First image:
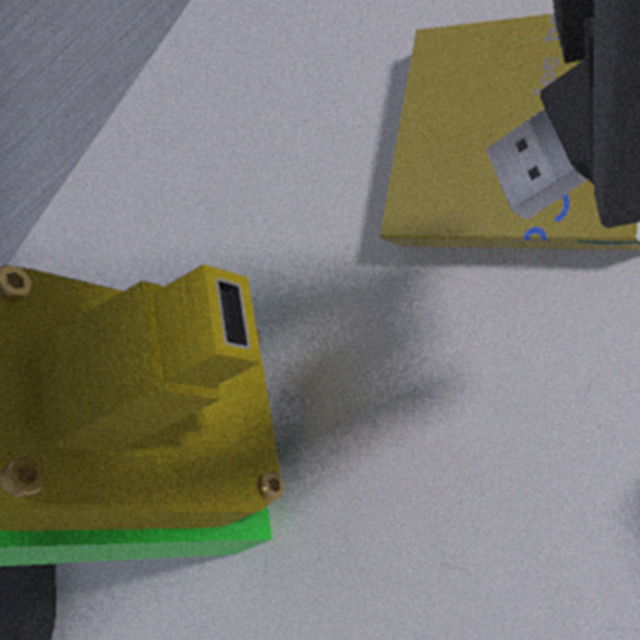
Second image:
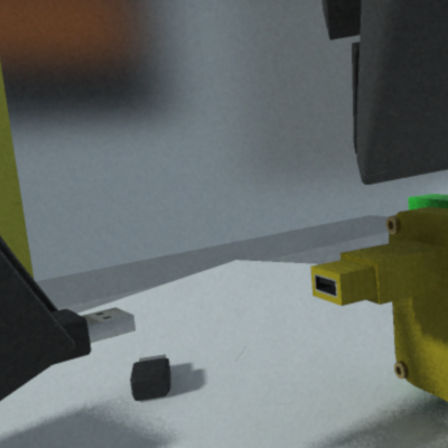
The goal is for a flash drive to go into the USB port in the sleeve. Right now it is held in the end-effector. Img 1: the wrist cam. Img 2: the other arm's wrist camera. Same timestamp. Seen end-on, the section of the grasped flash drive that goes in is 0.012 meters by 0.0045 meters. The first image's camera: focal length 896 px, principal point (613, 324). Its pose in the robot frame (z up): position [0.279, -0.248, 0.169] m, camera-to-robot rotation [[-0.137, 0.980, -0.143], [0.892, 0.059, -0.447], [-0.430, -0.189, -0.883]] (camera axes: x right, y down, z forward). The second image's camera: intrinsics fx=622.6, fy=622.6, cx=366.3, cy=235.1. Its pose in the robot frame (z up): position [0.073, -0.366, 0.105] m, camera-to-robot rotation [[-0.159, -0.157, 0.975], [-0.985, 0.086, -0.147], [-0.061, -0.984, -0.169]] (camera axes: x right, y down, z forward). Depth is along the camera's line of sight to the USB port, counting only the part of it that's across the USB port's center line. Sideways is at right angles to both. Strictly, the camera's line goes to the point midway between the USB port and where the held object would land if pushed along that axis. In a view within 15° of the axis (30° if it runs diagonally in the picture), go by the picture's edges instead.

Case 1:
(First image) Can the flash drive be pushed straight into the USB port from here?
No. Swing the flash drive's tail end 6 degrees down in the image and 4 degrees towards the camera, pivoting on its leading end. Shift the flash drive 2.4 mm up in the image and 3.9 mm away from the camera. Then push it straight in.
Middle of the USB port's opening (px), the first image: (232, 313)
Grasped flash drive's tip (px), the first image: (505, 184)
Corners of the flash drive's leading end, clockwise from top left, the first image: (484, 148), (500, 159), (526, 220), (511, 211)
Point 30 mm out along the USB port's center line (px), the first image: (361, 244)
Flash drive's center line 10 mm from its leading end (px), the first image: (558, 148)
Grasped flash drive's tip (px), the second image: (126, 318)
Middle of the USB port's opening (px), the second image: (325, 285)
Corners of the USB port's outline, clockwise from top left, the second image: (315, 275), (335, 281), (336, 296), (316, 289)
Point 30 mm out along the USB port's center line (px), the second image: (237, 305)
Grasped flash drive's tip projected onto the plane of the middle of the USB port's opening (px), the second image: (318, 277)
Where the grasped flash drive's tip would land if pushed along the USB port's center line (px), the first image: (226, 332)
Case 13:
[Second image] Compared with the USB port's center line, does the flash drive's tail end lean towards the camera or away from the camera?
Towards
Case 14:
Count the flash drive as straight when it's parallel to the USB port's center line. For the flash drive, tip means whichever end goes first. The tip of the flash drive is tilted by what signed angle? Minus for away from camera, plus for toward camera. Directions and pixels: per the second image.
-7°
